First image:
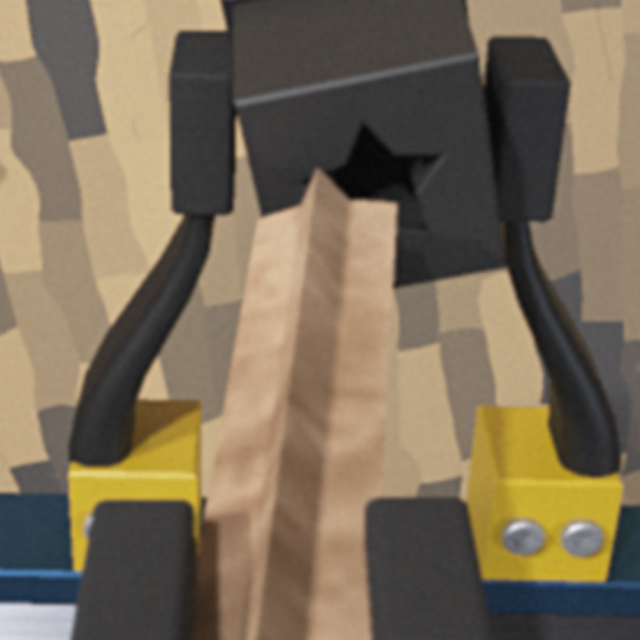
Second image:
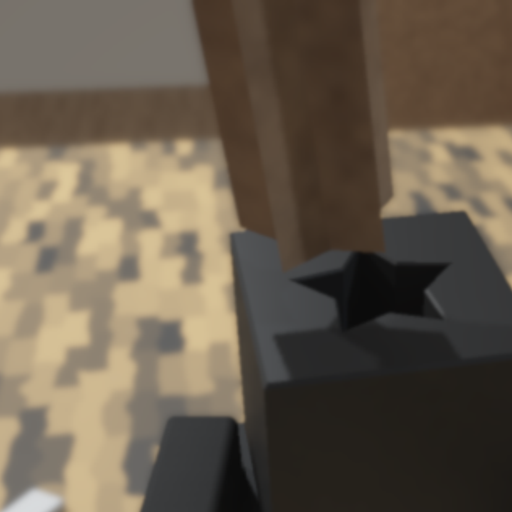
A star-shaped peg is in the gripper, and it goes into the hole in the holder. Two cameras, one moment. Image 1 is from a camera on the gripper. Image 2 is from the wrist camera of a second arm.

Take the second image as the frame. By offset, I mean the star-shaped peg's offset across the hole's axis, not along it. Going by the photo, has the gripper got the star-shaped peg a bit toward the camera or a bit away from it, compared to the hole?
A bit toward the camera, 0.9 mm.

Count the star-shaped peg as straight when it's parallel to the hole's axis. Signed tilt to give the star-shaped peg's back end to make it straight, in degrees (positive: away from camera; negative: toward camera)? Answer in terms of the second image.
+3.2°

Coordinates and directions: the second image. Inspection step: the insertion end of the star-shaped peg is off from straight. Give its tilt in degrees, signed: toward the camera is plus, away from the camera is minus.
-3.2°

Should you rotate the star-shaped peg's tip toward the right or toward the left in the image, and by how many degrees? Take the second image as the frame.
Toward the left, 6.4°

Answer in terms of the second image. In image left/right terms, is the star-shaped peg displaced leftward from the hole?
Yes
